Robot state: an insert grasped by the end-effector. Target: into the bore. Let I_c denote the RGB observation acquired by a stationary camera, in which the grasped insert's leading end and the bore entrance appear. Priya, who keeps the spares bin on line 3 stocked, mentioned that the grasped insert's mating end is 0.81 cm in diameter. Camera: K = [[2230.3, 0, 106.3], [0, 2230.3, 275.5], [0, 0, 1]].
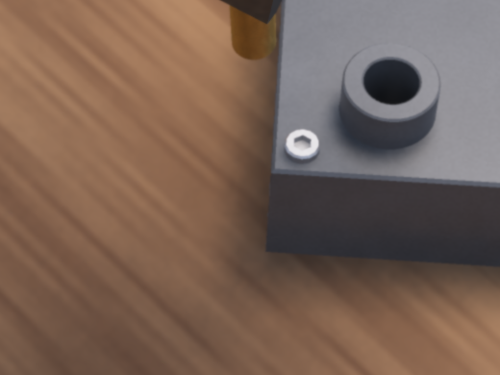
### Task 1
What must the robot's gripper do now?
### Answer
Tilt the insert's top 3° to the right and 5° away from the viewer, pivoting on its bottom. Move the insert 25.8 mm to the right and 6.2 mm away from the viewer. Then slide it straight in.
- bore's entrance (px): (391,80)
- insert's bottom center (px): (253,41)
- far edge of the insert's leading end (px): (255,22)
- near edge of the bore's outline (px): (389,103)
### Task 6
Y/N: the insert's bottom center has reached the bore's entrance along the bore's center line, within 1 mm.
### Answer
no
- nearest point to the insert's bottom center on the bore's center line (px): (399,26)
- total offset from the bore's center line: 26.6 mm
